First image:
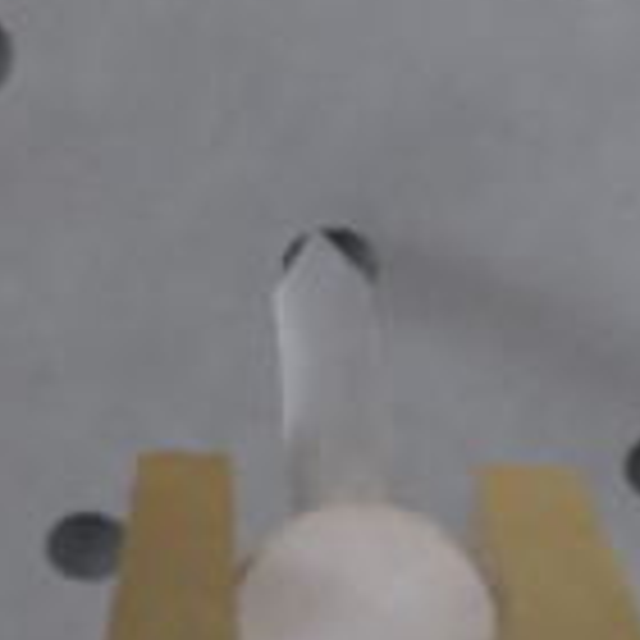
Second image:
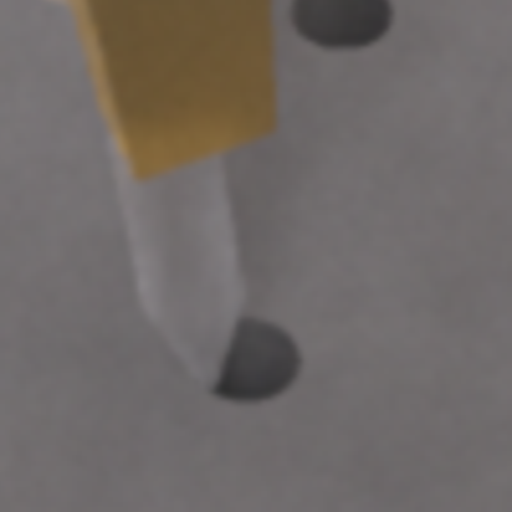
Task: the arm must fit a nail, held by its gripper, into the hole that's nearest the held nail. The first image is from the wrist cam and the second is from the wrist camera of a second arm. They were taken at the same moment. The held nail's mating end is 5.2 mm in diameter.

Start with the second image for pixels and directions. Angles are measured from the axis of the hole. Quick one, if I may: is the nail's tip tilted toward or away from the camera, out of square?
Away
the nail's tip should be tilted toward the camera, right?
yes
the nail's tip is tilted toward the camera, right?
no
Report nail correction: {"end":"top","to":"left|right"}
{"end":"top","to":"right"}
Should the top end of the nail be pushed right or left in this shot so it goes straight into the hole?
Right.
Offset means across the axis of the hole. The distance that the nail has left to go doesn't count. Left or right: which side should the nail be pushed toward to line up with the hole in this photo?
right
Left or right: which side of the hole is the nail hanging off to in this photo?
left
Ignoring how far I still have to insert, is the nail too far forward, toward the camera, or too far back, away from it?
It's too far forward.
